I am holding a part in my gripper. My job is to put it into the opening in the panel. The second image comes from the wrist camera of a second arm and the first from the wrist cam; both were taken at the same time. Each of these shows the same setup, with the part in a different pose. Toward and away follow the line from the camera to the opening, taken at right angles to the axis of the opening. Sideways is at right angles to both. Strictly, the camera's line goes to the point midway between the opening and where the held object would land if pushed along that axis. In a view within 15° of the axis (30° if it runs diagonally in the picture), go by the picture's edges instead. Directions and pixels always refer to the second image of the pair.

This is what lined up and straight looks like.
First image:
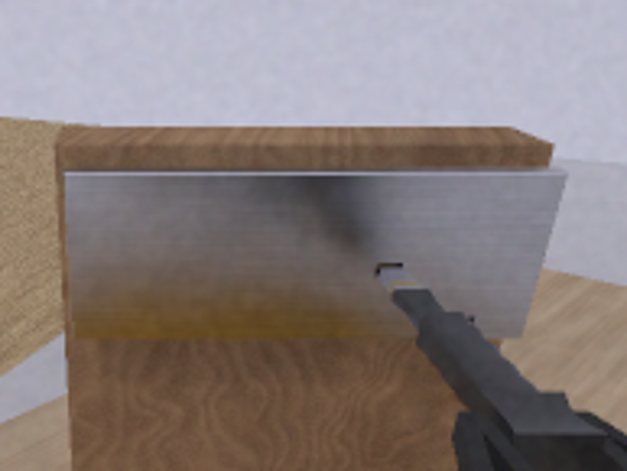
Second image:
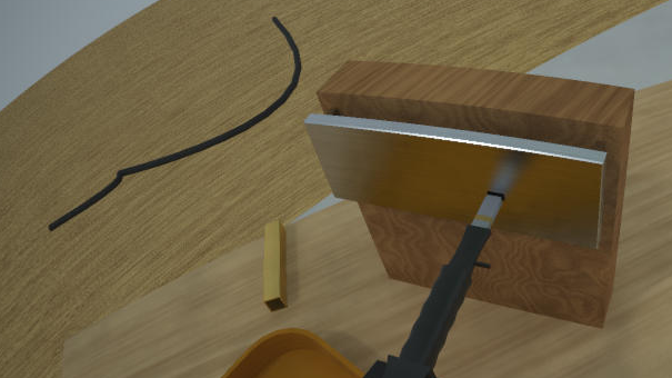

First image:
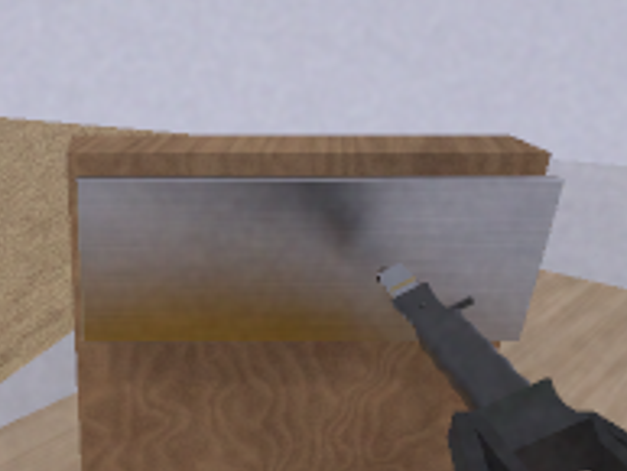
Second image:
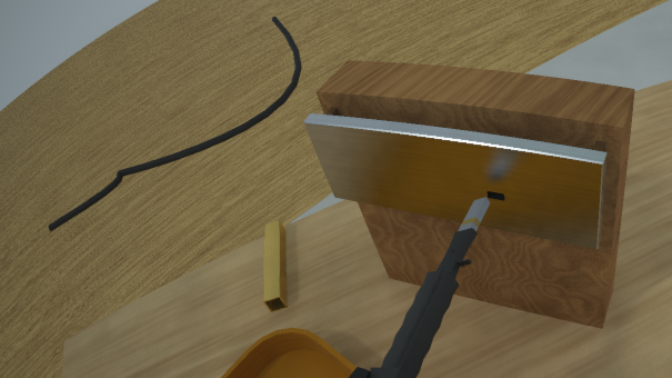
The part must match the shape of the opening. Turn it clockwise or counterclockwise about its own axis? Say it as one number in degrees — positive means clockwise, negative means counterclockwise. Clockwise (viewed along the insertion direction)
+31
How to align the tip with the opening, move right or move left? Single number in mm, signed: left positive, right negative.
-3.0
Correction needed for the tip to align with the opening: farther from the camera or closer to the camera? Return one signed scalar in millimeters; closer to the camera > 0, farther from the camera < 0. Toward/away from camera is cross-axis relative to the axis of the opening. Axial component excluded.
-1.5
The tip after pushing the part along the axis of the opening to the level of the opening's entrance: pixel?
[488, 188]

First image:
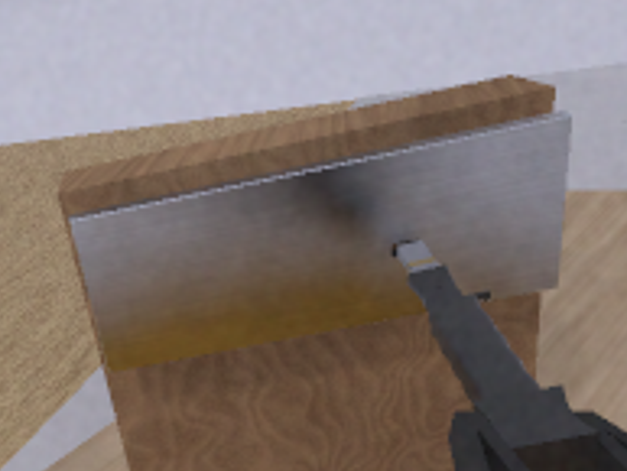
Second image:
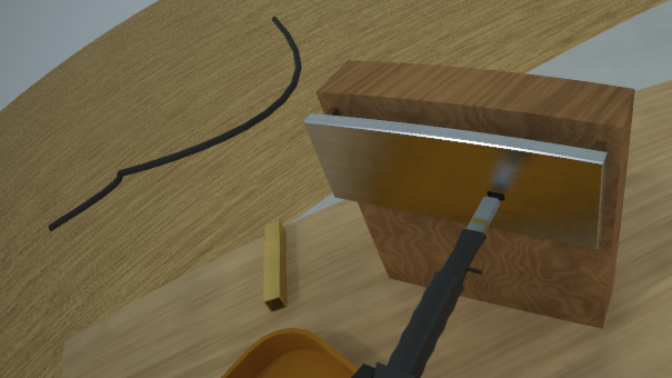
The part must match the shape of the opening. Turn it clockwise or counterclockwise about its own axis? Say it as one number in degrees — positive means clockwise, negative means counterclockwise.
+4
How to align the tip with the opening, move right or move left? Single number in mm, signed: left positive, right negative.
-0.5
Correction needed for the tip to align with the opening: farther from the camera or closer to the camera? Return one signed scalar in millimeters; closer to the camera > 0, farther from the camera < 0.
-1.1
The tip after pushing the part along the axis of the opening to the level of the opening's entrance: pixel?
[495, 193]

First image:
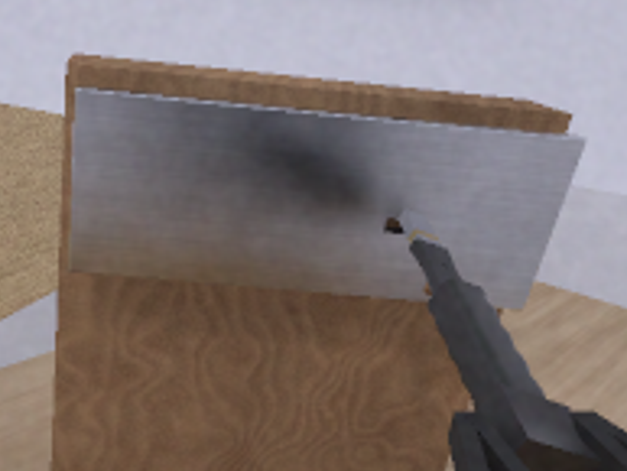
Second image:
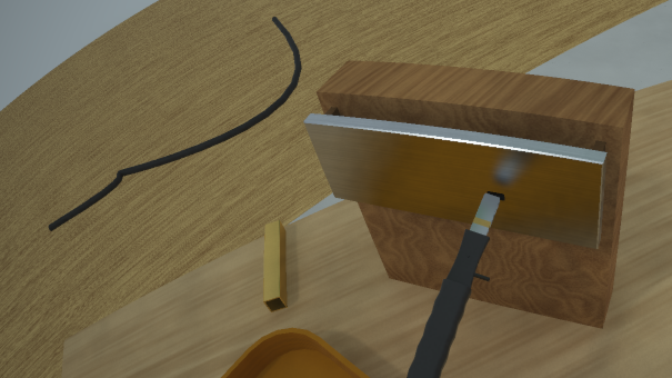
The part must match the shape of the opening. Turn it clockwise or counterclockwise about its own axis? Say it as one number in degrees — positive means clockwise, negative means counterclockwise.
-15
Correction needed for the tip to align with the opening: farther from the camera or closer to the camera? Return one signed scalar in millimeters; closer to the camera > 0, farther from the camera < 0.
-3.2
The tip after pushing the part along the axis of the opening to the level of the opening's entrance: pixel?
[496, 188]
